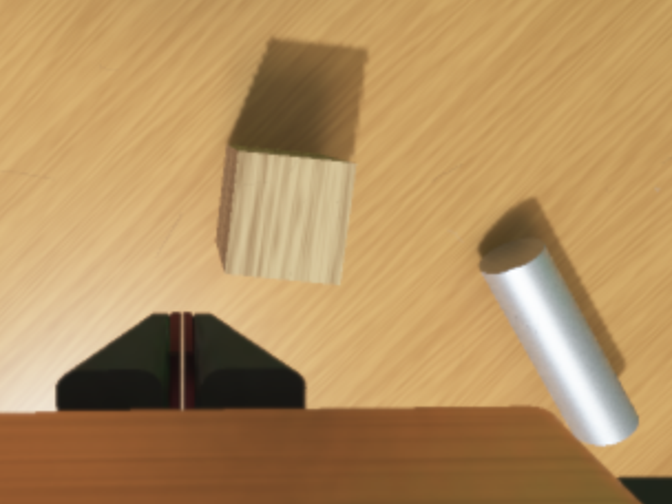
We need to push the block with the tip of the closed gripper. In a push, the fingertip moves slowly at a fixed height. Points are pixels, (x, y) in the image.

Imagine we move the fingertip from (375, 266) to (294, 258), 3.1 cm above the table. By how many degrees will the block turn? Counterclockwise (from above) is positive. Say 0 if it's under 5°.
-28
